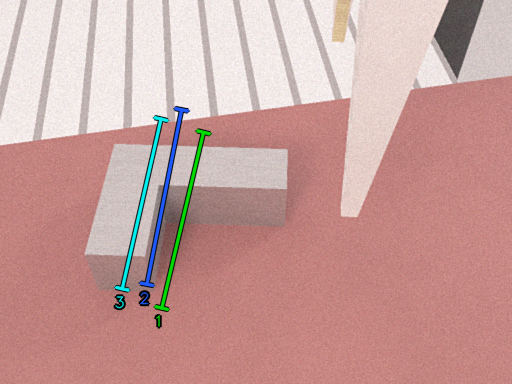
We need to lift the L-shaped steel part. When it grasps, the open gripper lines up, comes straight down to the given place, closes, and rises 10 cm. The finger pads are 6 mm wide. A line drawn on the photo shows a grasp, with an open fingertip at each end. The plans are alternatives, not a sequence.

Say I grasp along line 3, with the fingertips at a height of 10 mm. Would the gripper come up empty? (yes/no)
no

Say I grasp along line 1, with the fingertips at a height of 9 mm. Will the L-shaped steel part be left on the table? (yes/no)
no
